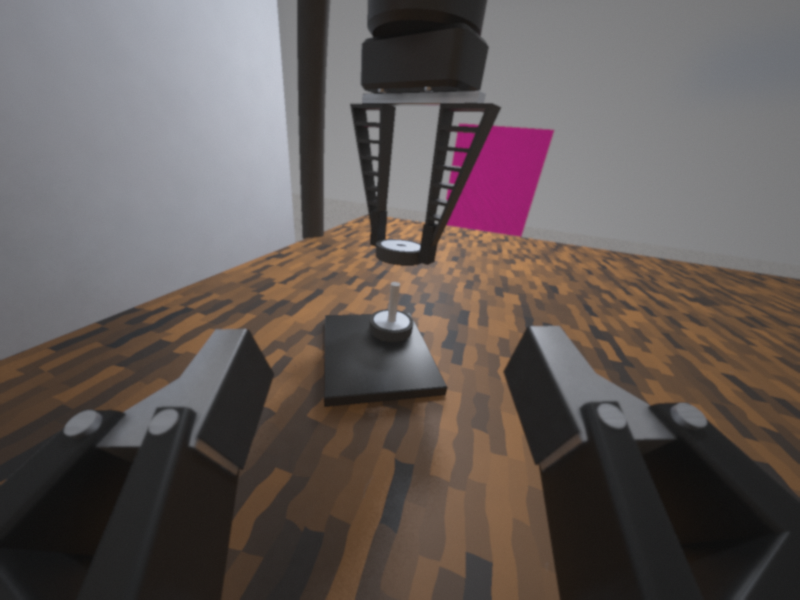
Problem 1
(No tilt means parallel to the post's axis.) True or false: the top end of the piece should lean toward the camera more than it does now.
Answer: True
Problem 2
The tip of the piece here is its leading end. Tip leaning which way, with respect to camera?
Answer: Toward the camera.
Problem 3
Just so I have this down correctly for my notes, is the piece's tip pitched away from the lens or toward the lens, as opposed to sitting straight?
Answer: Toward
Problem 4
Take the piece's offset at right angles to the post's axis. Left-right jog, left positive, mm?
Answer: 1.5 mm
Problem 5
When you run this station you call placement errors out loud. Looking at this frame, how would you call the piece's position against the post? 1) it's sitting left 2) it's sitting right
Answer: 2
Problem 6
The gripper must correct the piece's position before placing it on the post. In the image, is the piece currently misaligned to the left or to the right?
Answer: To the right
